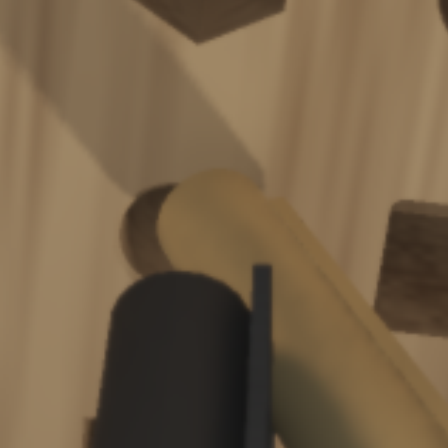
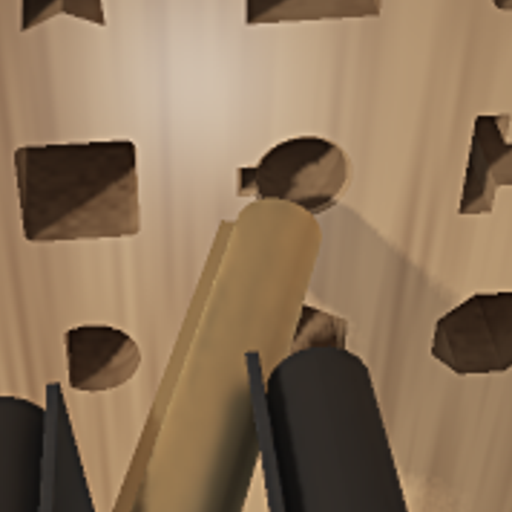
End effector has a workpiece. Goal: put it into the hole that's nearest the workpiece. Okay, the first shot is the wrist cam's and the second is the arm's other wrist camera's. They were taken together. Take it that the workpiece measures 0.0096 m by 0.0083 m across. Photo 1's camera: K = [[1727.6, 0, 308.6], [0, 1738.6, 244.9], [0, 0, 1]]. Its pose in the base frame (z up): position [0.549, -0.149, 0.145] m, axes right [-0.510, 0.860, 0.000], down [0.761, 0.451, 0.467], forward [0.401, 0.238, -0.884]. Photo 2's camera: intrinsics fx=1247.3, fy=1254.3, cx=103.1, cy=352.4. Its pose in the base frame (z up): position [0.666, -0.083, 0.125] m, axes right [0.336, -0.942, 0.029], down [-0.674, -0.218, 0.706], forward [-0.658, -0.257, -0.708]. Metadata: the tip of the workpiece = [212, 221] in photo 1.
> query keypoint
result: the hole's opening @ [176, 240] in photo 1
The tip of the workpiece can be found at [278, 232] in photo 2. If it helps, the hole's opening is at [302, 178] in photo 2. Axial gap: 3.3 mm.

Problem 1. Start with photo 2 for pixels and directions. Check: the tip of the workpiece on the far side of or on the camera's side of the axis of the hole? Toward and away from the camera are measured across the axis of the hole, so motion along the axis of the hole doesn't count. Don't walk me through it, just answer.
Far side

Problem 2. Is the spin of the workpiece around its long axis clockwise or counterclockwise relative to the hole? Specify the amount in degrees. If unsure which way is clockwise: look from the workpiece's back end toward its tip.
Counterclockwise, 8°

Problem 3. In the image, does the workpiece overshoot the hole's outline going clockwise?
No.

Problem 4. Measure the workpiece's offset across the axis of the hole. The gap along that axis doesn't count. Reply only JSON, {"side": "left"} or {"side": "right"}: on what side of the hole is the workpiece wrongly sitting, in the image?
{"side": "left"}

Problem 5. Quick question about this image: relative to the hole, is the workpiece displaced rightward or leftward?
It's displaced leftward.

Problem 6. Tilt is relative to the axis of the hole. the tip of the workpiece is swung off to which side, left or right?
right
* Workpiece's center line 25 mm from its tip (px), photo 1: [333, 397]
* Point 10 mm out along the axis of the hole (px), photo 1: [166, 306]
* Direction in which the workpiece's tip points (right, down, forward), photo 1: [-0.34, -0.44, 0.83]
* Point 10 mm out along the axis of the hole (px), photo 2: [318, 246]
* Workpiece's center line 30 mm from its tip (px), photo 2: [196, 481]
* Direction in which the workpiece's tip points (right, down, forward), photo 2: [0.31, -0.72, 0.62]
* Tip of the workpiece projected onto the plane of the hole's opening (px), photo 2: [274, 210]
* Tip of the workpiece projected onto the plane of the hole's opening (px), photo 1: [214, 200]
